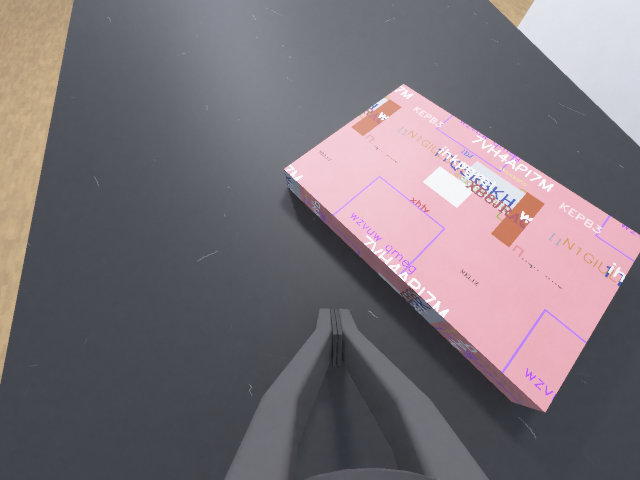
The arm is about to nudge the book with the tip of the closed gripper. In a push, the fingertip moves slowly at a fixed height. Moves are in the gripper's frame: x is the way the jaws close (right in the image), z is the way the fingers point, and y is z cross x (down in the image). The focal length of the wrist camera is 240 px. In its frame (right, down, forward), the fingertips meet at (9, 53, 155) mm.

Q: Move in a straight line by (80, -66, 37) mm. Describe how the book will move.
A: It slides along with almost no turn.
